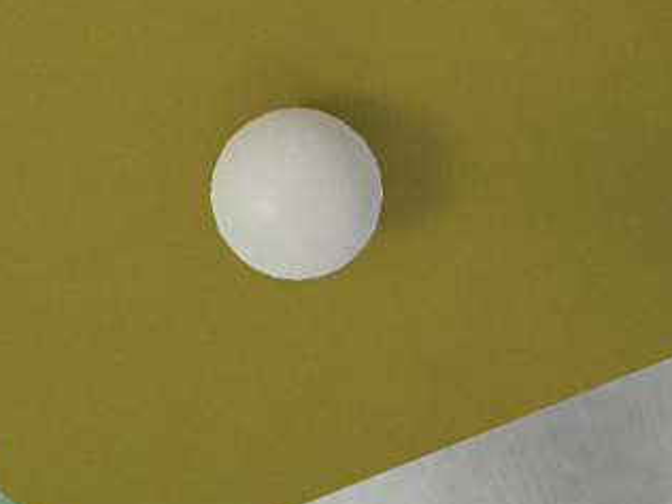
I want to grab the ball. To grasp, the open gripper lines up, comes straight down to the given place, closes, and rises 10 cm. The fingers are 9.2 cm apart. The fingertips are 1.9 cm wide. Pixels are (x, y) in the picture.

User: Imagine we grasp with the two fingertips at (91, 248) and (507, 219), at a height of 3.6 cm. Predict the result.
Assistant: It slips out of the fingers as they lift.
